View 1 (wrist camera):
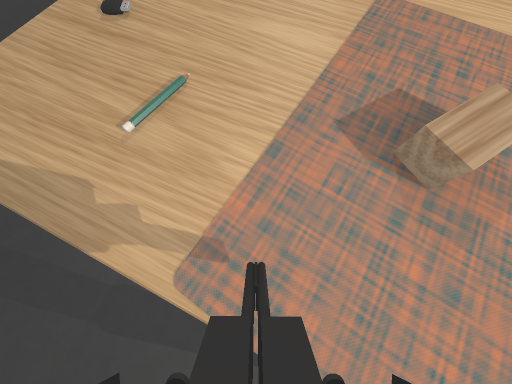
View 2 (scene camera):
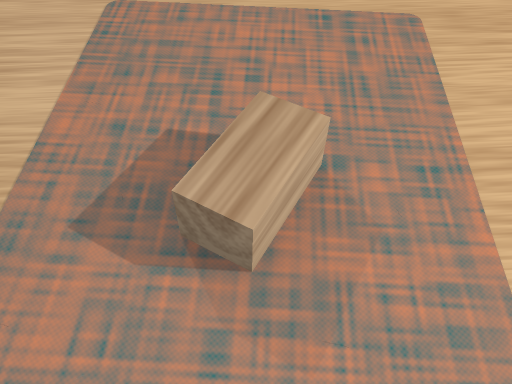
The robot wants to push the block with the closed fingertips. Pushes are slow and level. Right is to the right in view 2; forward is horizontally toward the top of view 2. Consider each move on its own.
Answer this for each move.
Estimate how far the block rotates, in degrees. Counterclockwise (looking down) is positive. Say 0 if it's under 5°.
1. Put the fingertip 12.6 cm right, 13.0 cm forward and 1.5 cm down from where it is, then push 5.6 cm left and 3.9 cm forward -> -48
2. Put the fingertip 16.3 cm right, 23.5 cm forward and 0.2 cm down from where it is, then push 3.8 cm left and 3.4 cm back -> 0
